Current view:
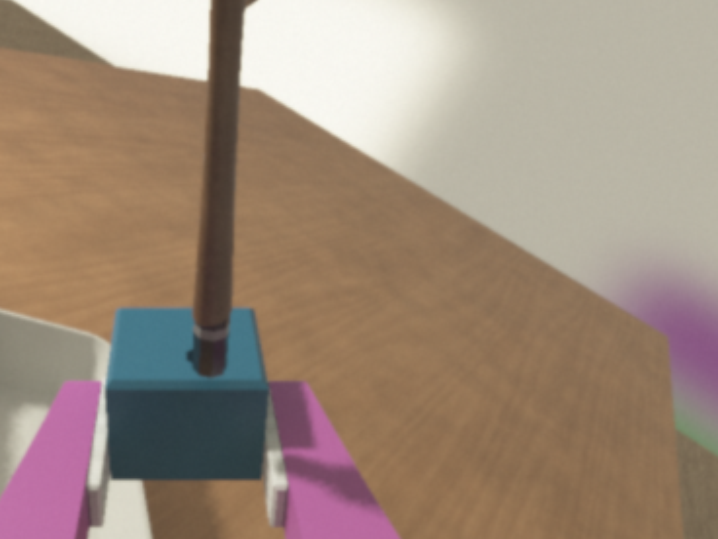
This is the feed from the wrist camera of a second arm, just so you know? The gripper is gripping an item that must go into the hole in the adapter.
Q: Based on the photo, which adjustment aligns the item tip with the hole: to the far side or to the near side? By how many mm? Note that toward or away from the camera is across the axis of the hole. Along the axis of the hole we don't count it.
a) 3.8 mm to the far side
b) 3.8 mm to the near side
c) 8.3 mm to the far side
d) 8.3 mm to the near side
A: c

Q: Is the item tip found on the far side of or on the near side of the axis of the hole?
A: Near side
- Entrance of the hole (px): (202, 356)
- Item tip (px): (209, 368)
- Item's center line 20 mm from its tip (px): (216, 235)
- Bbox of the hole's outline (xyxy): [185, 347, 220, 365]
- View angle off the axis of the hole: 57°
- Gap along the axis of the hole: 3.4 mm
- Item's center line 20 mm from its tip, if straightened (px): (213, 234)
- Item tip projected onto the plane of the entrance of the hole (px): (208, 388)
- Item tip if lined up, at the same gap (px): (203, 336)
